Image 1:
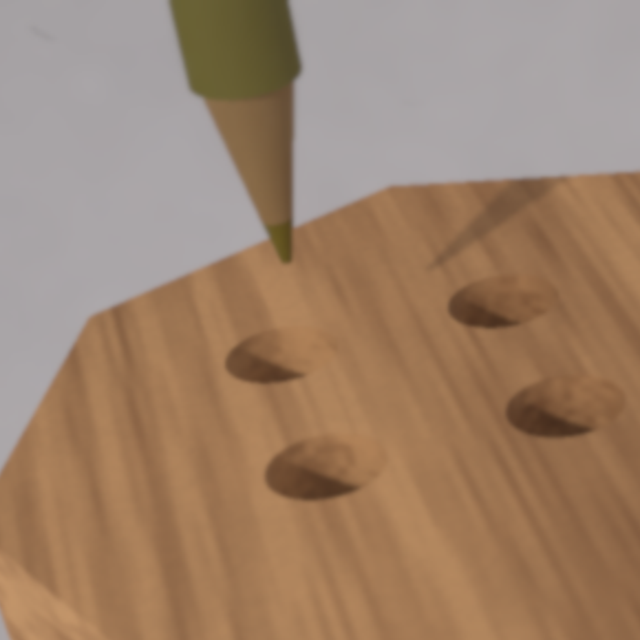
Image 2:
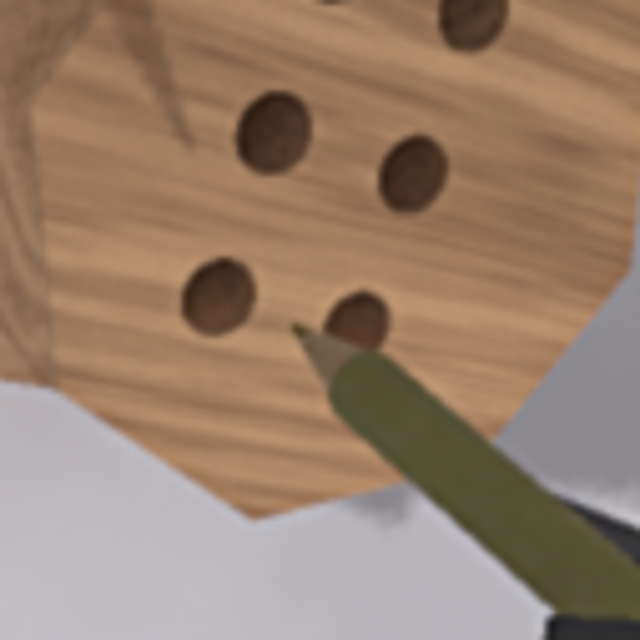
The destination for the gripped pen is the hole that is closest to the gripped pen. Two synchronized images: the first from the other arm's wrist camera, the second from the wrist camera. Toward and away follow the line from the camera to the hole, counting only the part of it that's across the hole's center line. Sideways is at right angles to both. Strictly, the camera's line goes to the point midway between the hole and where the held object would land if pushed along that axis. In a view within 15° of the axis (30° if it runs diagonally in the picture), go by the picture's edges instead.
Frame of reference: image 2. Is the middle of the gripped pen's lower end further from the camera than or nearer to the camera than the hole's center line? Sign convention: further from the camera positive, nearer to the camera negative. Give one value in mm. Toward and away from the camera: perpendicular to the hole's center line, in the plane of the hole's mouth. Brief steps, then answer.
Image 2: leading end at [293, 326], hole at [219, 298]
Image 1: leading end at [286, 261], hole at [281, 354]
Let g be the gap along the axis, d the offset away from image 2's camera, and s the offset downward in image 2
s ≈ -3.0 mm
In image 2 it looks 7.4 mm out along the axis: 0.59 g + 0.81 d + 0.01 s = 7.4
In image 1 it looks 6.6 mm out along the axis: 0.88 g - 0.44 d + 0.17 s = 6.6
Solving: g = 9.3 mm, d = 2.4 mm
Answer: 2.4
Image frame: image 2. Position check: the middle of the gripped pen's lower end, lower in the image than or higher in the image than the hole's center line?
Higher
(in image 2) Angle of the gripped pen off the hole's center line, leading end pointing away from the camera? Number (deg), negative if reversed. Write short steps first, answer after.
If it were straight, the gripped pen would be seen about 38° from end-on
It's seen about 38° from end-on
Its tail end leans 38 - 38 = 0°
Answer: 0
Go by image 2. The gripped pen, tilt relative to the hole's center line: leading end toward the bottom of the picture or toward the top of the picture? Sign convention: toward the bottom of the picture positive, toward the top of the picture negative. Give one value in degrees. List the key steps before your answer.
Leading end at [293, 326]
50 mm back along its center line: [563, 561]
If it were straight, that would be at [563, 561]
The difference has a component of 0.0 px toward the bottom of the picture
At about 11.12 px/mm, that's 0.0 / 11.12 = 0.0 mm
Its tail end leans asin(0.0 / 50) = 0° that way
Answer: 0
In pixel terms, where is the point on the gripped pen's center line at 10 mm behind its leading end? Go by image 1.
[258, 136]
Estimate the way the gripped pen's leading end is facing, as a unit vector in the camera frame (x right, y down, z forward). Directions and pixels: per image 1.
[0.10, 0.79, 0.61]
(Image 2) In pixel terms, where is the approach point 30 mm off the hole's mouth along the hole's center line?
[362, 426]
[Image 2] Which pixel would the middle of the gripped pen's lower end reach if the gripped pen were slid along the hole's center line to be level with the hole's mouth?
[251, 289]
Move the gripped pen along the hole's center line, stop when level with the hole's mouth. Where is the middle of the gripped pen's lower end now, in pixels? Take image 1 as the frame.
[310, 369]
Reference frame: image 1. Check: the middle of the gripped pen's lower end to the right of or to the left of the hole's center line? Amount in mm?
1.9 mm right
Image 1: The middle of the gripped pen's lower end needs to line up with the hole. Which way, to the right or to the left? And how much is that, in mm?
1.9 mm left
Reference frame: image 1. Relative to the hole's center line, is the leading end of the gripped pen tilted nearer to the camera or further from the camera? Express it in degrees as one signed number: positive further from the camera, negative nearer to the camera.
0
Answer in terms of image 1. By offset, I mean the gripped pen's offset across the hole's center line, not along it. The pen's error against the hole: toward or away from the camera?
Toward
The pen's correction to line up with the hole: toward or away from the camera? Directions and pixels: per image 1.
Away
